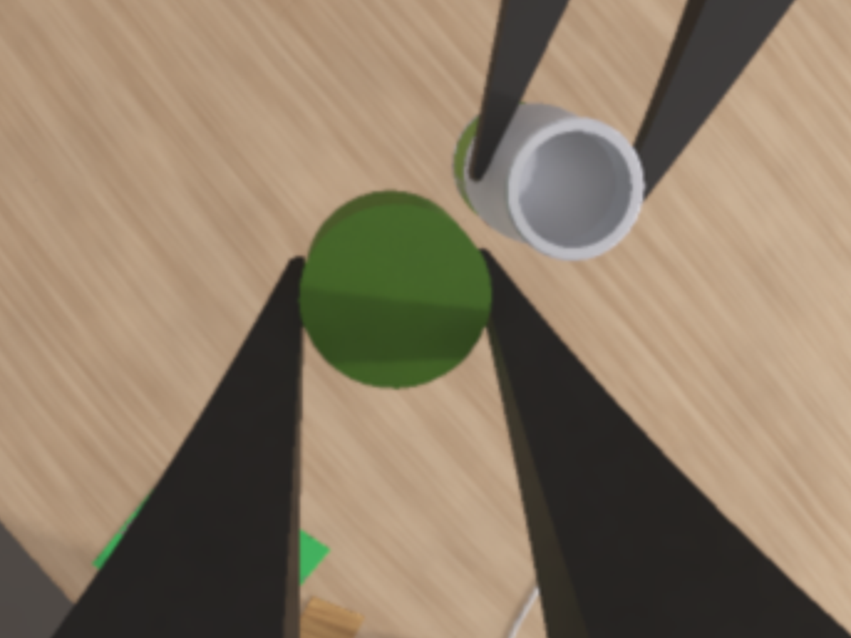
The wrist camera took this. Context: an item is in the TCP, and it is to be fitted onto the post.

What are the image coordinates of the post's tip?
(576, 189)
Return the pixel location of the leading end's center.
(389, 272)
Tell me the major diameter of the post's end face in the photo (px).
139 px
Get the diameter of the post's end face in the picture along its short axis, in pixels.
131 px
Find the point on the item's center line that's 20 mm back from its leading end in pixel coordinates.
(395, 295)
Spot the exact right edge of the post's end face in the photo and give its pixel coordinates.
(641, 187)
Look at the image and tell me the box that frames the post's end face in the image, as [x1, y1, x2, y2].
[508, 120, 641, 258]
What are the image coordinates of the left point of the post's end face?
(508, 191)
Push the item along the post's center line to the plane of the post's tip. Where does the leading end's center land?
(389, 272)
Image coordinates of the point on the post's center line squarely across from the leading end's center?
(576, 189)
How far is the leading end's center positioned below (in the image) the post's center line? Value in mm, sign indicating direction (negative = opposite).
16
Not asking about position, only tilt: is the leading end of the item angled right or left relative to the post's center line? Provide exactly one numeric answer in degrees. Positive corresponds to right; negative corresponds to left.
0.0
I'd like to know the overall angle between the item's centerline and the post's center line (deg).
0.0°
